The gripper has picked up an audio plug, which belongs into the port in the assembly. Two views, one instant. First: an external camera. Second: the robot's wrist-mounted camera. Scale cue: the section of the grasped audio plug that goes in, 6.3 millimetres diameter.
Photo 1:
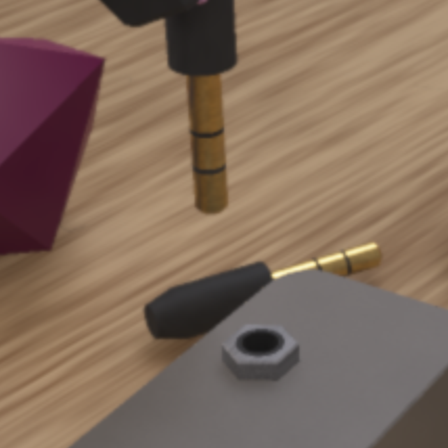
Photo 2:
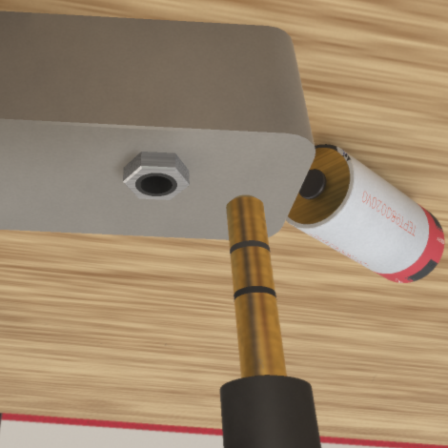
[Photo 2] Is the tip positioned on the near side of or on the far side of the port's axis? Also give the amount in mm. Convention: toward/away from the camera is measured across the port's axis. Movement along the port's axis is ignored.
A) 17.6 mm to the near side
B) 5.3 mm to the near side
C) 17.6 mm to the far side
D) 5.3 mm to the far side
A
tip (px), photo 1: (211, 209)
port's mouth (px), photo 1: (260, 342)
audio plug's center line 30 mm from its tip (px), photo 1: (202, 62)
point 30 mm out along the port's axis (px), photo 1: (252, 198)
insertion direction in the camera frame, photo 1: [0.02, 0.85, 0.53]
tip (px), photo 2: (244, 201)
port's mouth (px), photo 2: (156, 184)
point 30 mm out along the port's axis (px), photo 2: (154, 324)
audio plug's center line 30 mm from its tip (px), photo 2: (265, 389)
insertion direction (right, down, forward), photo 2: [0.02, -0.76, 0.65]
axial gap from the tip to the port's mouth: 15.7 mm
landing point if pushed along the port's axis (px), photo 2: (236, 130)
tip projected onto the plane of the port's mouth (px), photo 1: (216, 279)
